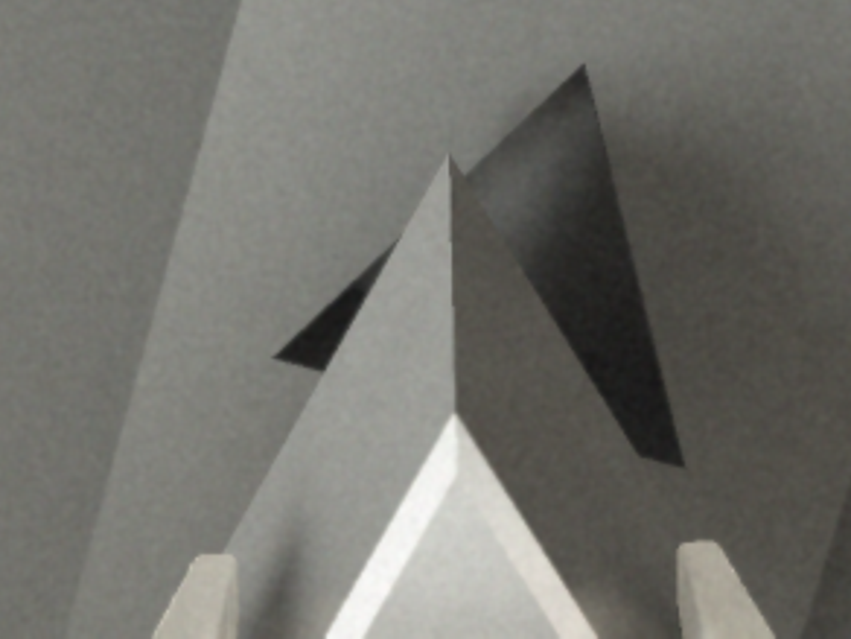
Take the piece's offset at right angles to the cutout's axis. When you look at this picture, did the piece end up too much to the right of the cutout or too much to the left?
left
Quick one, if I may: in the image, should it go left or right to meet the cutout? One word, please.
right
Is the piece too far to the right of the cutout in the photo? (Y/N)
N
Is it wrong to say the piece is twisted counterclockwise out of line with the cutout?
No
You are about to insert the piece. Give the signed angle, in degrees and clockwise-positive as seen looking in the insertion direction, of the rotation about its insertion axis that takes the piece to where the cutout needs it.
+17.0°
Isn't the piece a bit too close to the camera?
No
